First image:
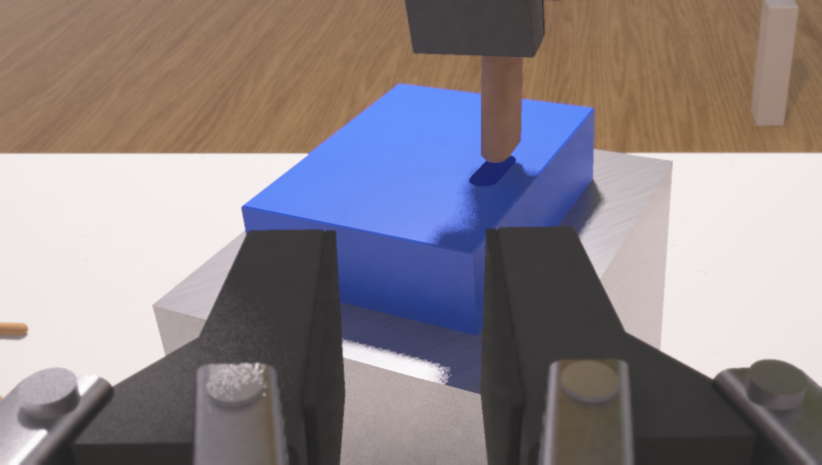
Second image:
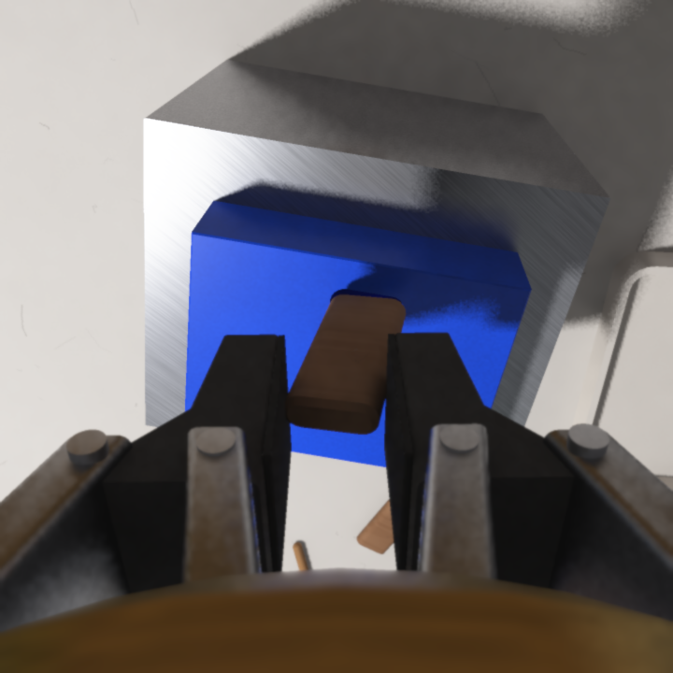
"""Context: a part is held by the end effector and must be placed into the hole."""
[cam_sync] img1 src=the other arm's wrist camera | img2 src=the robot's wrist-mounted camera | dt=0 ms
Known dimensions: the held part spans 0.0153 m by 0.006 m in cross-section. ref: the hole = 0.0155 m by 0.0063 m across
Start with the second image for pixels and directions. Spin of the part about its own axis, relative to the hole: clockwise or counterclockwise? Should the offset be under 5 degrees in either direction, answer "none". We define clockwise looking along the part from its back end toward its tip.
counterclockwise
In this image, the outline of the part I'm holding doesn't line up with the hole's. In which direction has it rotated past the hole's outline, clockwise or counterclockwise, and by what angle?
Counterclockwise, 9°.
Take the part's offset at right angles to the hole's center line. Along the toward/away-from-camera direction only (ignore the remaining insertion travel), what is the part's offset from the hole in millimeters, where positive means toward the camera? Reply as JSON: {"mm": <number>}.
{"mm": 2}
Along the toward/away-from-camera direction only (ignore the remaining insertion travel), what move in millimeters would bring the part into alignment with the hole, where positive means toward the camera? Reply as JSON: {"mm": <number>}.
{"mm": -2}
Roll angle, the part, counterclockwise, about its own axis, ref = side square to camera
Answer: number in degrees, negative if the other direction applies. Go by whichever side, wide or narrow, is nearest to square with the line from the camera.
16
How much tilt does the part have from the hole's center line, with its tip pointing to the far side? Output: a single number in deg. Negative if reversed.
0
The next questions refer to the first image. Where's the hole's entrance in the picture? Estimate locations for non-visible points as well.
(492, 169)
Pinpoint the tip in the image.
(501, 152)
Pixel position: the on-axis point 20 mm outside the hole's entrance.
(489, 80)
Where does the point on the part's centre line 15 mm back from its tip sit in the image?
(502, 81)
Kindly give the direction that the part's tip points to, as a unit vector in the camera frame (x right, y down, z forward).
[0.03, 0.91, 0.41]
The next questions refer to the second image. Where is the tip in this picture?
(368, 307)
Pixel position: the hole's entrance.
(367, 306)
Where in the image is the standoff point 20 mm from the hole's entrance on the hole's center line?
(362, 358)
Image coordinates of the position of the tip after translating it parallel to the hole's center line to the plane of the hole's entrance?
(369, 297)
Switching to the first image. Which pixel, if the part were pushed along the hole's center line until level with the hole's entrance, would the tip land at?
(501, 171)
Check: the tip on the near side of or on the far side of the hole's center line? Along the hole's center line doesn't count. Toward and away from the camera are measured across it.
near side
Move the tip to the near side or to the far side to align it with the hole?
far side
